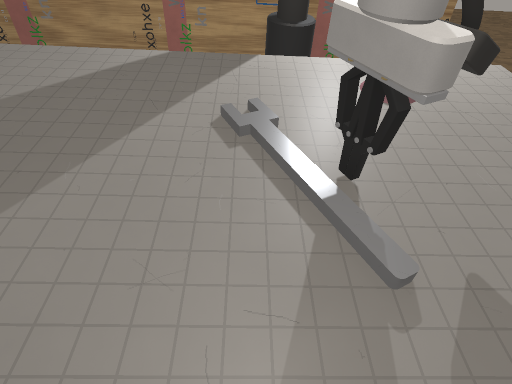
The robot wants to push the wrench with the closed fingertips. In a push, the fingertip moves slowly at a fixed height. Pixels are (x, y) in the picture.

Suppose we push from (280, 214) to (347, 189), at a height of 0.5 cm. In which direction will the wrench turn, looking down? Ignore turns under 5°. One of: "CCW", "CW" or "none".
CCW
